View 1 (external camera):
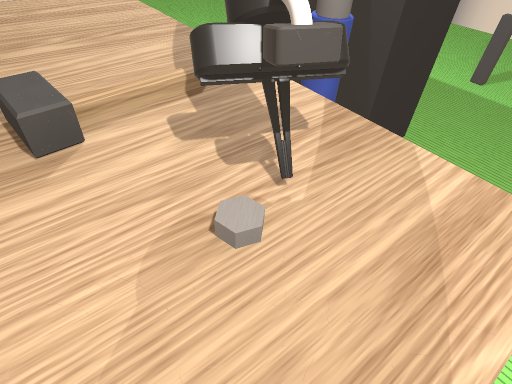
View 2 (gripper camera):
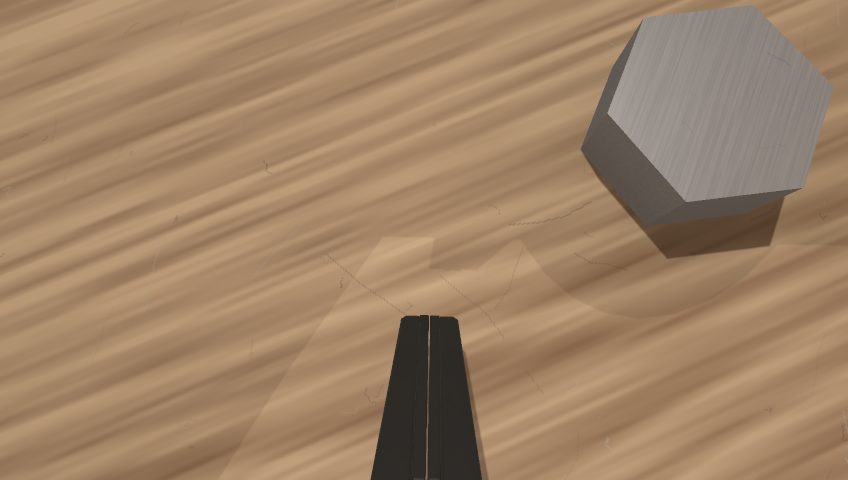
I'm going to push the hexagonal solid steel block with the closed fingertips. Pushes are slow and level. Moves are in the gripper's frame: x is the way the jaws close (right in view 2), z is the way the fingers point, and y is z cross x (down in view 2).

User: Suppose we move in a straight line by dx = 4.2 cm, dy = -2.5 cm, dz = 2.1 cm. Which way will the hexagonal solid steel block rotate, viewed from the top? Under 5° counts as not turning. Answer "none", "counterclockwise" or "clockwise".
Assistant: none
